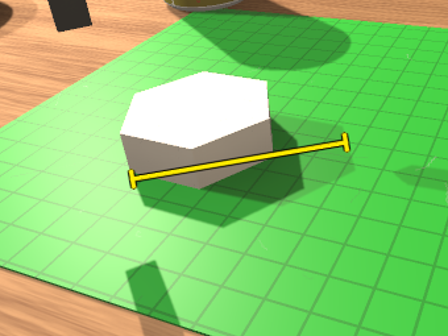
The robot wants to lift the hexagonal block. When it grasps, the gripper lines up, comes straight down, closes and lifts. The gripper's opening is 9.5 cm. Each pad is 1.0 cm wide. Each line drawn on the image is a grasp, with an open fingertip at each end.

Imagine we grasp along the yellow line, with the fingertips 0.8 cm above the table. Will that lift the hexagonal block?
No
